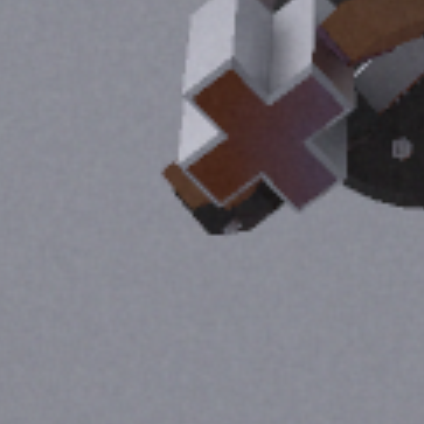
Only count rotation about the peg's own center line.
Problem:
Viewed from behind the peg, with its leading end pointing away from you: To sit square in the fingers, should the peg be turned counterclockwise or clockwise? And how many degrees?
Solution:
Clockwise, 6 deg
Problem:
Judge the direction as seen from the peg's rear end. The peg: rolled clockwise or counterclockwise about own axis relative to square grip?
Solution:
Counterclockwise
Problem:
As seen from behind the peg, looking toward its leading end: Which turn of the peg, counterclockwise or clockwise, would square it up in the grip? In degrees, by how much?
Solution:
Clockwise, 6 deg
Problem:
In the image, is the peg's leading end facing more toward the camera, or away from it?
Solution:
Toward
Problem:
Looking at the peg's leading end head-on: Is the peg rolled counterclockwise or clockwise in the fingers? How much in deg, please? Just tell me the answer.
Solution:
Clockwise, 6 deg
